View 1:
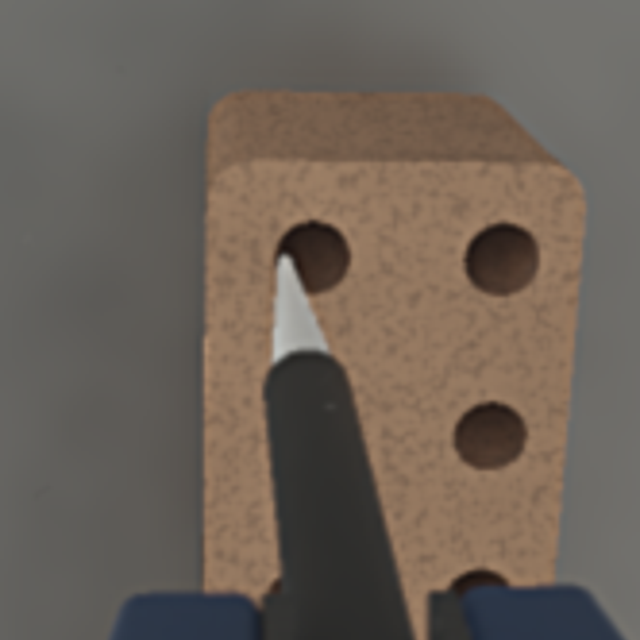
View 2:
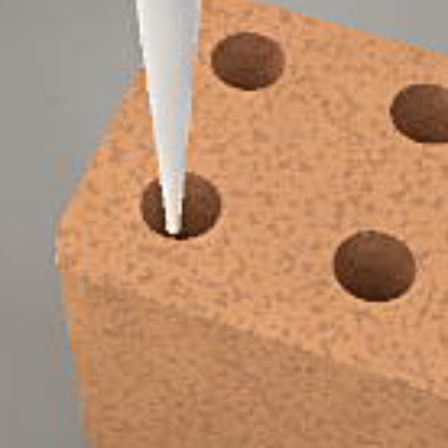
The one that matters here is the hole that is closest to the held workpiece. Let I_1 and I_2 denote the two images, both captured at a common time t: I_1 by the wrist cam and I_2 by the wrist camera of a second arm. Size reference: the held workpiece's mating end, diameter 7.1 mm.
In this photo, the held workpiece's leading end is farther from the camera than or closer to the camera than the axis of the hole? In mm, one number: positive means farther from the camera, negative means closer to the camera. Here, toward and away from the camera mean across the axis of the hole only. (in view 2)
-3.5
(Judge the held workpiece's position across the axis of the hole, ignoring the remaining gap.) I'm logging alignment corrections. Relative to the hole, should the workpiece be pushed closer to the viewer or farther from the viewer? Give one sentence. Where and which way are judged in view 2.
It should be pushed farther from the viewer.
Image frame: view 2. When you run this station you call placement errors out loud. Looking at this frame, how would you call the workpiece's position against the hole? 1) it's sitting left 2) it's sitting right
1
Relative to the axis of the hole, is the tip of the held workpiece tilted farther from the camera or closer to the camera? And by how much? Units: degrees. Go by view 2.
0°
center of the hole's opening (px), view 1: (312, 258)
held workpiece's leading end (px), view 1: (284, 261)
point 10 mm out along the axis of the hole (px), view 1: (317, 279)
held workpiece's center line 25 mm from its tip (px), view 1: (294, 320)
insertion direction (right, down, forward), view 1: [-0.01, -0.30, 0.96]
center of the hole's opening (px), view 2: (181, 205)
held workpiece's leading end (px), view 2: (173, 229)
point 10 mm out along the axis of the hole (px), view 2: (180, 156)
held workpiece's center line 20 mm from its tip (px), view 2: (171, 126)
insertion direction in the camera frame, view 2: [-0.02, 0.53, 0.85]
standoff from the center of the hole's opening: 0.2 mm
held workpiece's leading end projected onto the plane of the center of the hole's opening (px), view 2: (173, 229)
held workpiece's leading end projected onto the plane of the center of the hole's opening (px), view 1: (284, 261)
